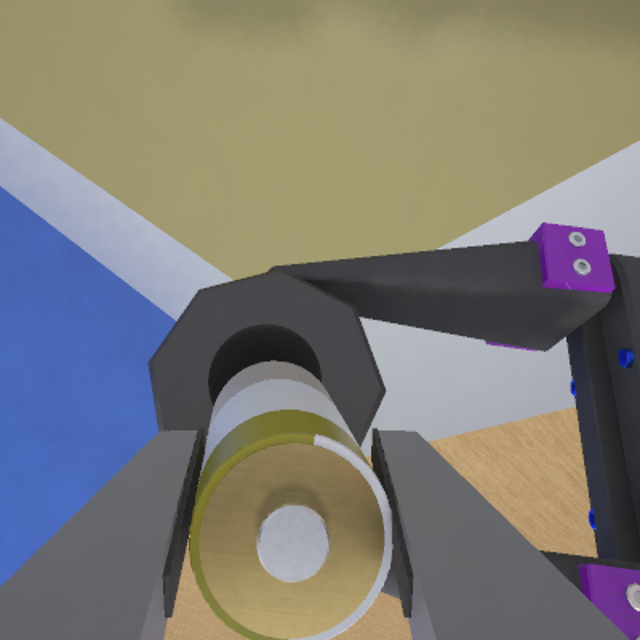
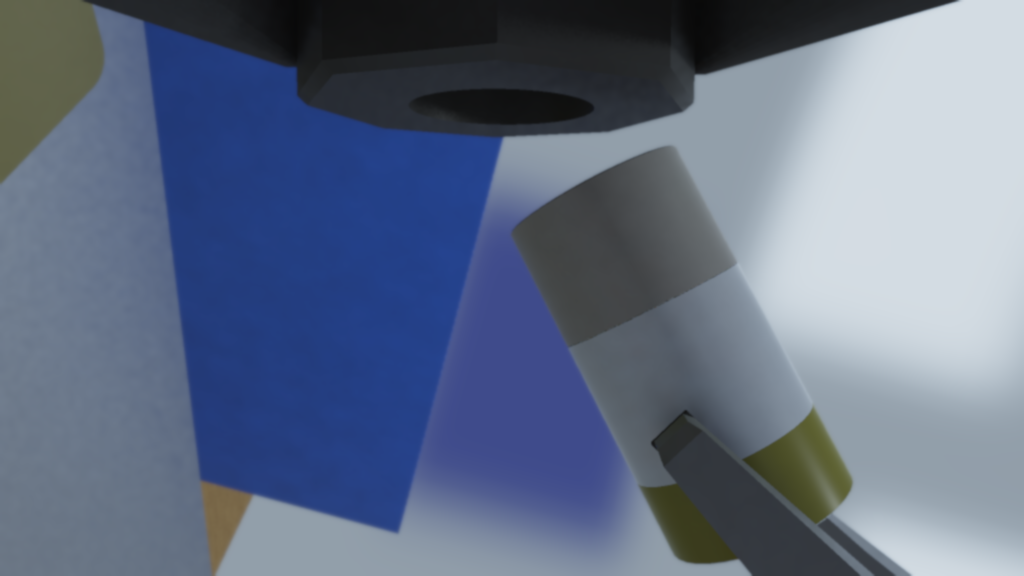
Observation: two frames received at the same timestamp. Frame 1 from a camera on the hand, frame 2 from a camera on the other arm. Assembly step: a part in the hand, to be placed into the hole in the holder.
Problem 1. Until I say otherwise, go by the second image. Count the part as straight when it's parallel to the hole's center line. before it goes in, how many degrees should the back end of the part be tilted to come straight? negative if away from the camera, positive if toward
-6°

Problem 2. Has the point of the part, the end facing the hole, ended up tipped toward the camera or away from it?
Away from it

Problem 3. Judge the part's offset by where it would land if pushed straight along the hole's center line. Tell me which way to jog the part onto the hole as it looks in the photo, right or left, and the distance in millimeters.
Left, 13 millimeters

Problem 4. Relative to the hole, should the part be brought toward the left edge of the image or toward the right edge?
It should be brought toward the left edge.

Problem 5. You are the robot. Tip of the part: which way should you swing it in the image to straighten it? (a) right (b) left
a

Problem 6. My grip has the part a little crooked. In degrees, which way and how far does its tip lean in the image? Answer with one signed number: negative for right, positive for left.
28°

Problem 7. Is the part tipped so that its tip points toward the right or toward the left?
Its tip points toward the left.

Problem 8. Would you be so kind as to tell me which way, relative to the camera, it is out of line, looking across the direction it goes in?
Toward the camera

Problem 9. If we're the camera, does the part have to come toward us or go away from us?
away from us
